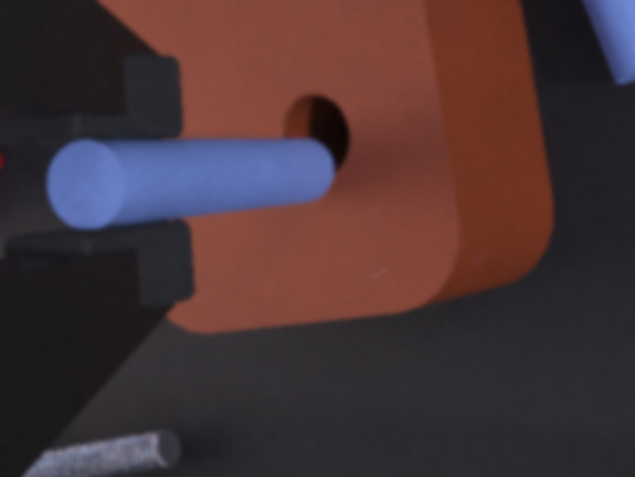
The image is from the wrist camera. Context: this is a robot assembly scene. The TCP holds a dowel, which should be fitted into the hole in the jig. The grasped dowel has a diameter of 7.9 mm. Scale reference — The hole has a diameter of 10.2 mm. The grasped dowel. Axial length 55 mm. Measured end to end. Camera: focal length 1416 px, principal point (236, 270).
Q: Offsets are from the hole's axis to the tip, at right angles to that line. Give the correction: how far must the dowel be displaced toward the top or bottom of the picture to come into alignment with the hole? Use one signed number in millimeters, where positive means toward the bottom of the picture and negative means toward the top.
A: -4.0 mm
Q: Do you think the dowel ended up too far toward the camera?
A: No
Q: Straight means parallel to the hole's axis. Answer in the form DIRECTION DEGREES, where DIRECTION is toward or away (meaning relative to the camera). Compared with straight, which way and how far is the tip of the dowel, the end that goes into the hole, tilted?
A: away 16.5
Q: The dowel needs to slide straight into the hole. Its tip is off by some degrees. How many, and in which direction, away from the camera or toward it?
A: 16.5 degrees, away from the camera.
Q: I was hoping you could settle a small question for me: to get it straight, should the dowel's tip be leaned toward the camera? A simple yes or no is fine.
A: Yes
